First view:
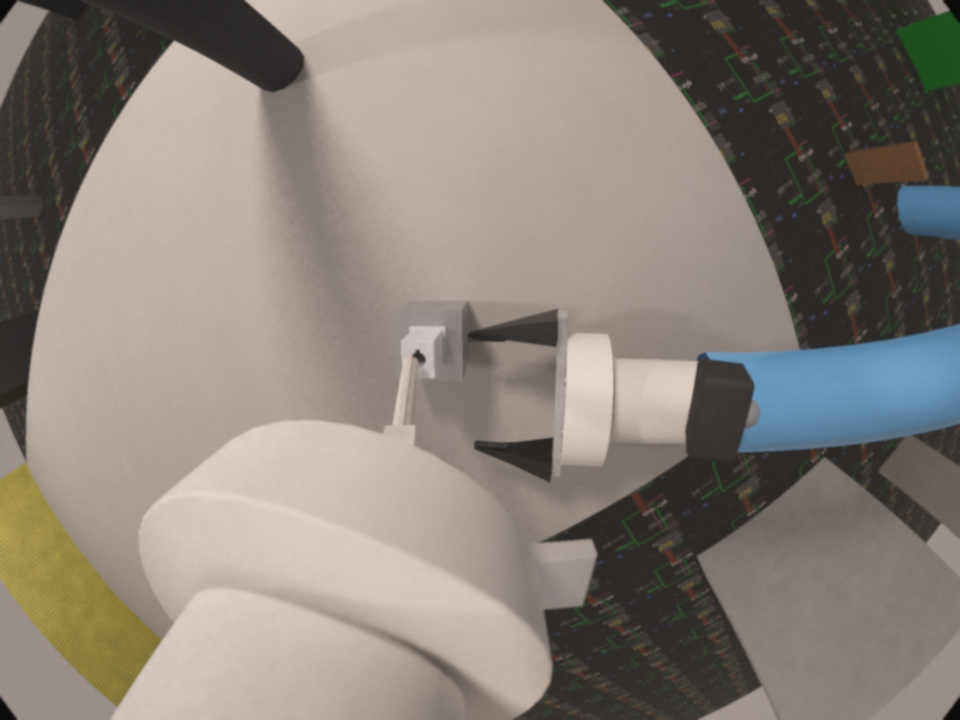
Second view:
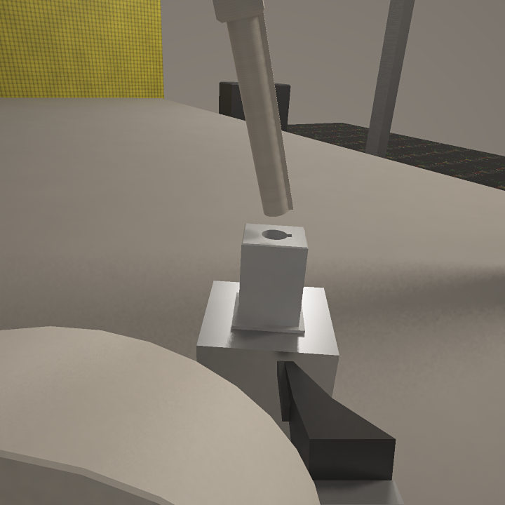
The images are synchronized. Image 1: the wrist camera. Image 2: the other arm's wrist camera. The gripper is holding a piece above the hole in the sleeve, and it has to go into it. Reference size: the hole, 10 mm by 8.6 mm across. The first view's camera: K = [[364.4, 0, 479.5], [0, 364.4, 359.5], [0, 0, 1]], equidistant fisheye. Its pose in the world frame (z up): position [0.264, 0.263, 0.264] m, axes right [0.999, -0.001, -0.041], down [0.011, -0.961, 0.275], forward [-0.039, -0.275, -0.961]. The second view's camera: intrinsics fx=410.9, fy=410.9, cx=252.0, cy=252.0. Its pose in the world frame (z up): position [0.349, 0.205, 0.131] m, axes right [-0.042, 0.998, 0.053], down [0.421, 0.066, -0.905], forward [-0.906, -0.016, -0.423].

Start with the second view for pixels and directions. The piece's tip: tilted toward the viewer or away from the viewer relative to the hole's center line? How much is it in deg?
away, 8°
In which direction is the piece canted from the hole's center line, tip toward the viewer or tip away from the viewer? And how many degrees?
away, 8°
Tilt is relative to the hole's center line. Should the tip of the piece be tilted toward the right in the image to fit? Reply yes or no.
no
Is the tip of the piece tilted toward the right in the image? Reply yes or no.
yes
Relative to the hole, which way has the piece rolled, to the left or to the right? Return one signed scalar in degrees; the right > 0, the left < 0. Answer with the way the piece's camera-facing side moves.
0
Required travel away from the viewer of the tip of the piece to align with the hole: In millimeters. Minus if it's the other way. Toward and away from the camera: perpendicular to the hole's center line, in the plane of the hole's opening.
-2.1
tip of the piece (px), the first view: [411, 363]
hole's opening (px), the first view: [418, 359]
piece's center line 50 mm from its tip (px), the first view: [403, 425]
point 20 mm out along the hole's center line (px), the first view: [409, 371]
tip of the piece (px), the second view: [276, 210]
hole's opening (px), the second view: [274, 234]
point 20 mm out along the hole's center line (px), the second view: [279, 174]
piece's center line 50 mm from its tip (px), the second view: [246, 42]
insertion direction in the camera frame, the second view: [-0.05, 0.90, 0.42]
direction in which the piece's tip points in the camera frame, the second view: [0.19, 0.83, 0.52]
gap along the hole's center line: 7.6 mm
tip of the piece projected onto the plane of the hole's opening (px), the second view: [274, 232]
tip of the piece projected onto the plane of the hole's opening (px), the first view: [414, 359]
